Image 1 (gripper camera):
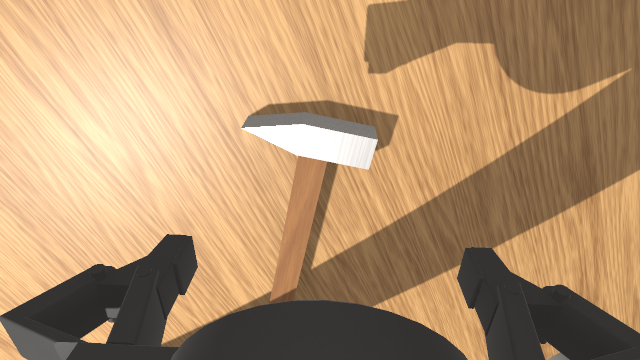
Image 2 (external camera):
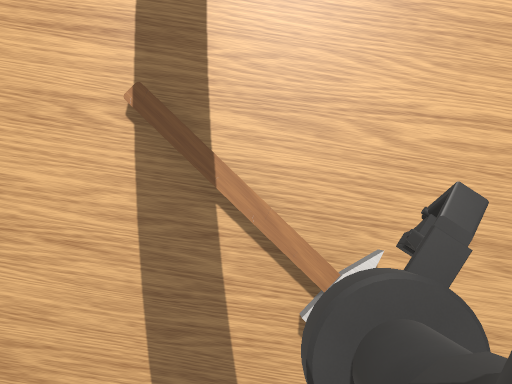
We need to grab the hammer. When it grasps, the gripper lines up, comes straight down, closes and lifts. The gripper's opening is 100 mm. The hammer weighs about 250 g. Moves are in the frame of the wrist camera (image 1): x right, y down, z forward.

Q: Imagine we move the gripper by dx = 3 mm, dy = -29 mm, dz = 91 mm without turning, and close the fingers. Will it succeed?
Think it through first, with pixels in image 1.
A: Open fingertips: (248, 176) and (408, 182)
Their height above the table: 24 mm
Way in: clear.
Between the pads: nothing. They close 3 mm short of it.
Answer: No
